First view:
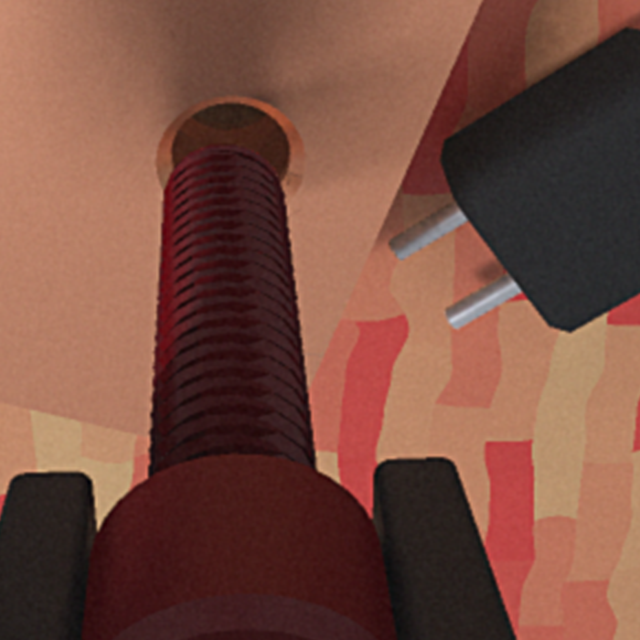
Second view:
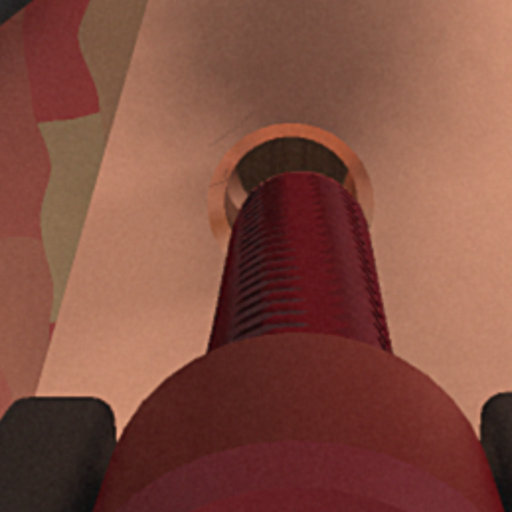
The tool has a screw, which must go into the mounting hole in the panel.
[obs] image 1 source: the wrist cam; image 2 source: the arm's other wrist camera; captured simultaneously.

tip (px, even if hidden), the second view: (300, 235)
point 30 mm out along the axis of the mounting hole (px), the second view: (288, 289)
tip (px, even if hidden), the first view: (223, 194)
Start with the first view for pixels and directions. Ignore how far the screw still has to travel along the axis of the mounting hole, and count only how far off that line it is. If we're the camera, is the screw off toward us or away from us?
toward us
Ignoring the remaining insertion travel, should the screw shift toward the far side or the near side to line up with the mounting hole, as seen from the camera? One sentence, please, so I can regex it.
It should shift toward the far side.
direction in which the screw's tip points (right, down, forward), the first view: [-0.04, -0.41, 0.91]
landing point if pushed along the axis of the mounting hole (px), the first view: (222, 158)
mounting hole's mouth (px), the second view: (290, 206)
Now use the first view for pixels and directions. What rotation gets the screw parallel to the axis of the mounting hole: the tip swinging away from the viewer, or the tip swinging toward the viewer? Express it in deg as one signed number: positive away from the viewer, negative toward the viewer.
0
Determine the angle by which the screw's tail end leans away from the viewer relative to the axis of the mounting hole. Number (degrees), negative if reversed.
0
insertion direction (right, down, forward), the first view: [-0.03, -0.41, 0.91]
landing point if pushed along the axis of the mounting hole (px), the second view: (300, 213)
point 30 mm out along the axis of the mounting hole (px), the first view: (236, 293)
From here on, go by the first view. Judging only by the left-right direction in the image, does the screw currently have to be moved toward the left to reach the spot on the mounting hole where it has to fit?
No
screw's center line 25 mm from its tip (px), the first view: (227, 311)
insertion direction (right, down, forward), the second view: [0.00, -0.35, 0.94]
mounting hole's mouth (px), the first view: (231, 163)
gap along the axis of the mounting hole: 9 mm
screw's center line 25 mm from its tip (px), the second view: (299, 313)
